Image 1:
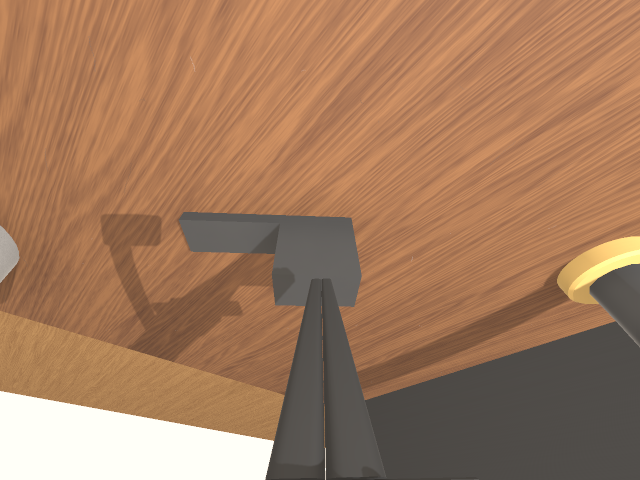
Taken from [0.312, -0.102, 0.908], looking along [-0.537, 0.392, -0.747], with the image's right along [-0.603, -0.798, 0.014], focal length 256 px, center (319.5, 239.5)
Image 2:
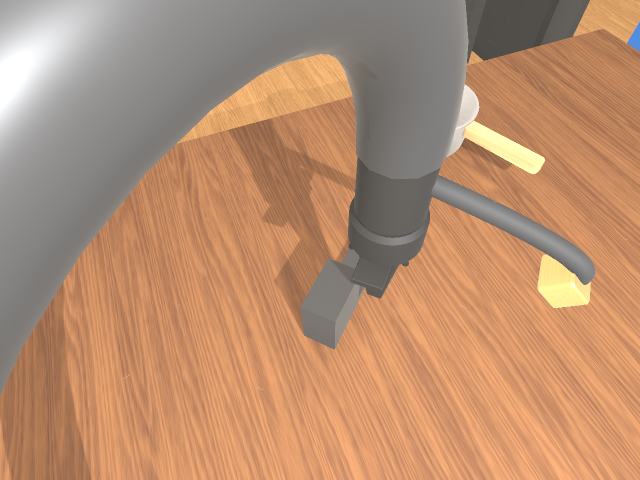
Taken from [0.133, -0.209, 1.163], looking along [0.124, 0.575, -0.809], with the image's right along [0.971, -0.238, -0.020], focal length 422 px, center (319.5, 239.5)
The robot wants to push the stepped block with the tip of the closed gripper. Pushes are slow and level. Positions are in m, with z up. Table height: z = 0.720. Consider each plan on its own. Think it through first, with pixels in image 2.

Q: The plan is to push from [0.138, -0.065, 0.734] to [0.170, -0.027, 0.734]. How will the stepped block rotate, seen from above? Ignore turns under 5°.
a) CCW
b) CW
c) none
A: Center of mass: [336, 296]
Path: [299, 374] to [320, 334]
The line of the push goes through the center of mass.
That leaves almost no lever to turn it.
Answer: c

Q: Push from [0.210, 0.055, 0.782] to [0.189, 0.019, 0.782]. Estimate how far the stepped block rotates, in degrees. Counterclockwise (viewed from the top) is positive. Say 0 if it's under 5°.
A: Center of mass: [336, 296]
Path: [336, 240] to [326, 271]
Looking along the push, its line passes 0.014 m right of the center of mass.
Pushing on the right turns it counterclockwise.
Answer: 8

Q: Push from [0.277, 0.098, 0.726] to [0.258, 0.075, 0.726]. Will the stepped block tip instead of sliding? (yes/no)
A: Center of mass: [336, 296]
Path: [378, 229] to [369, 247]
The push is 0.006 m up, and the edge of the base is 0.046 m past the center of mass.
Tipping takes table friction over about 7.7, and most tables have less.
Answer: no

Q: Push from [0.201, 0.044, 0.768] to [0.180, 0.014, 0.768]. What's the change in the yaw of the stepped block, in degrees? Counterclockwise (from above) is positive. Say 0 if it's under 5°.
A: Center of mass: [336, 296]
Path: [332, 257] to [320, 284]
Looking along the push, its line passes 0.019 m right of the center of mass.
Pushing on the right turns it counterclockwise.
Answer: 14

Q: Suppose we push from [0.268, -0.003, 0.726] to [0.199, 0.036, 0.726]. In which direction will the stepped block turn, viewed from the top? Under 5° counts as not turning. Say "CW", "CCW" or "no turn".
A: Center of mass: [336, 296]
Path: [398, 298] to [331, 282]
Looking along the push, its line passes 0.029 m right of the center of mass.
Pushing on the right turns it counterclockwise.
Answer: CCW
